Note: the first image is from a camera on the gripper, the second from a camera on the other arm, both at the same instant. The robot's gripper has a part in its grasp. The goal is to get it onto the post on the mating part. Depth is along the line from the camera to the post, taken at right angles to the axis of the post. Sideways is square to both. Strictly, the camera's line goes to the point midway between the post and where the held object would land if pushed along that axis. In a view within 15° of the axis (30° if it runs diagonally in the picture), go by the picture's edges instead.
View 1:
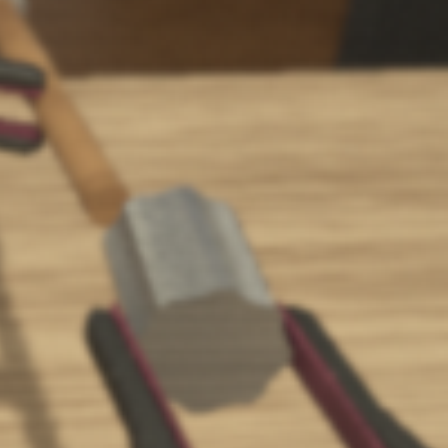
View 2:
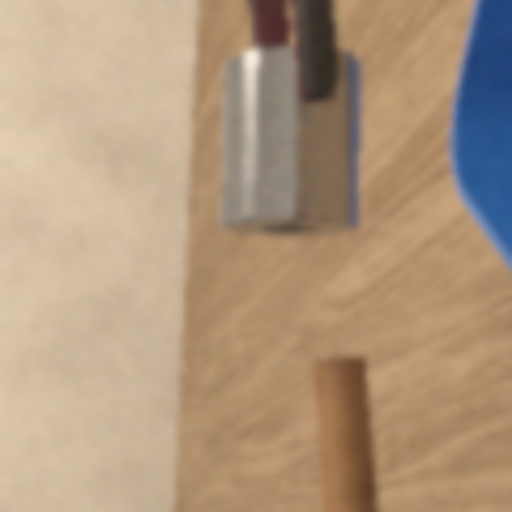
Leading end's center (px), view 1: (171, 243)
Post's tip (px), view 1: (109, 207)
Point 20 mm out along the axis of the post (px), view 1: (159, 292)
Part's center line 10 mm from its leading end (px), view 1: (190, 295)
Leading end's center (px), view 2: (288, 228)
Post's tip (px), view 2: (339, 360)
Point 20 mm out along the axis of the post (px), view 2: (325, 191)
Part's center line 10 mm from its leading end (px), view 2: (290, 145)
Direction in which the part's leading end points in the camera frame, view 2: [-0.03, 1.00, -0.06]
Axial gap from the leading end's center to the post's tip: 16 mm
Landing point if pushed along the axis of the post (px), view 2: (299, 363)
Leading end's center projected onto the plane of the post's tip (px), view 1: (130, 177)
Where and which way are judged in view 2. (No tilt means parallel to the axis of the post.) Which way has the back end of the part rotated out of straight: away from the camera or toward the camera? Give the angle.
Toward the camera, 5°
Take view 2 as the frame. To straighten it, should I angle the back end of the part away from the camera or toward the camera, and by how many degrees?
Away from the camera, 5 degrees
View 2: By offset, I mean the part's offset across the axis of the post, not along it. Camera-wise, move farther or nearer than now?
Nearer
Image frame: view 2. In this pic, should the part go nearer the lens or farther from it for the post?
Nearer
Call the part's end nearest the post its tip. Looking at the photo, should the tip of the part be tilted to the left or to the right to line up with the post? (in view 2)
To the right.
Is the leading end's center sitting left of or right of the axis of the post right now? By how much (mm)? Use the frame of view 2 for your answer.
4 mm left
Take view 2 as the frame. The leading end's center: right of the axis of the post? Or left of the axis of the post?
Left
